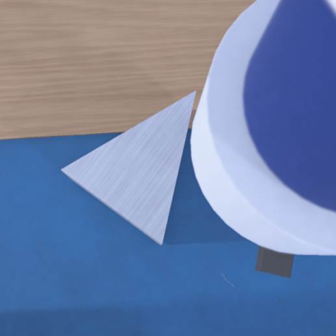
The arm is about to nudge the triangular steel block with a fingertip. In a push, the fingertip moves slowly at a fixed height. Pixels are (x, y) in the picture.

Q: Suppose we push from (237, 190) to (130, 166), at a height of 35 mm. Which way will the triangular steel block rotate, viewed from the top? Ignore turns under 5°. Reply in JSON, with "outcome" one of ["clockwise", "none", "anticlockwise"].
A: {"outcome": "none"}
